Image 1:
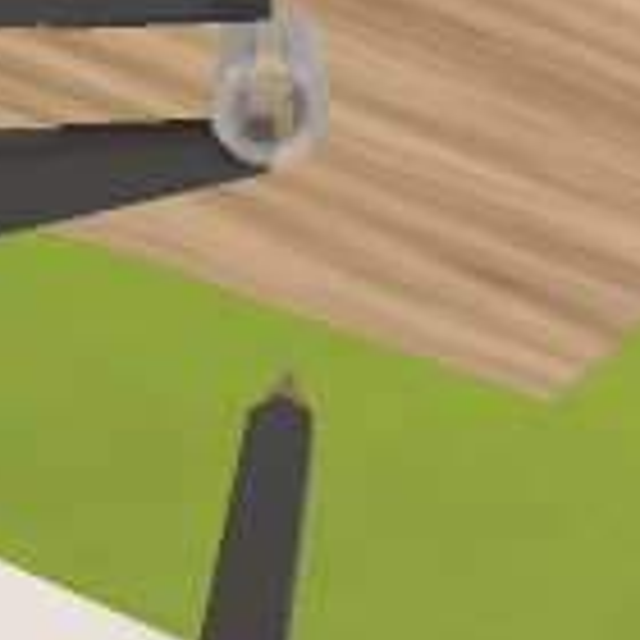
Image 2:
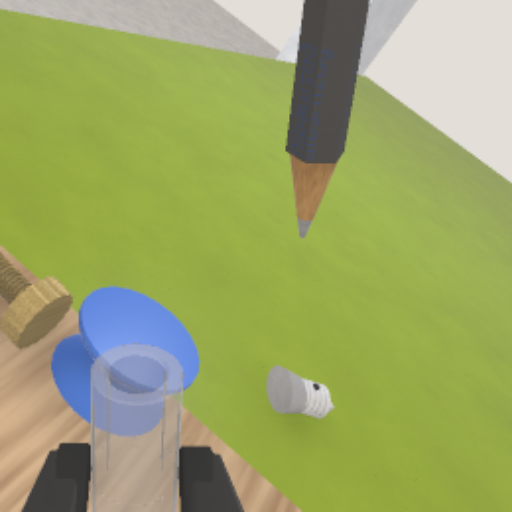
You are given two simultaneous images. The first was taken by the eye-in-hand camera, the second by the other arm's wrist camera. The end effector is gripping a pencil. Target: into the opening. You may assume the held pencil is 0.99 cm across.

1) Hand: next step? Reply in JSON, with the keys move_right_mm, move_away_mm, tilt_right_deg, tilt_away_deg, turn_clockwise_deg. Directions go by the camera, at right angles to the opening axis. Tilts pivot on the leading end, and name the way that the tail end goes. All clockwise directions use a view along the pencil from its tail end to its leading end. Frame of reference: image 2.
{"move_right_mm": -28.7, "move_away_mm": -6.0, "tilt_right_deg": 0, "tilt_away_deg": 5, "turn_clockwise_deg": 0}
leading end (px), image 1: [290, 369]
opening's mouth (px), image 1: [269, 110]
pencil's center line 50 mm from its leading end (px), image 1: [257, 567]
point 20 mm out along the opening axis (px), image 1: [270, 154]
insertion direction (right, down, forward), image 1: [0.05, -0.32, 0.95]
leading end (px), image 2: [302, 236]
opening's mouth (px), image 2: [137, 371]
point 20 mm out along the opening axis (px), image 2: [138, 283]
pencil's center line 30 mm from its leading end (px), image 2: [325, 79]
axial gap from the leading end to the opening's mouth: 29.2 mm
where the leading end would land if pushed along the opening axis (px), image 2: [285, 367]
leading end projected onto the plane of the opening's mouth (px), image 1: [288, 285]
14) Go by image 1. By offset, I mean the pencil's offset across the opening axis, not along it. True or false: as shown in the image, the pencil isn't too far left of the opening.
True
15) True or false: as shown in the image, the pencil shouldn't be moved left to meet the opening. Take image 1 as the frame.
False
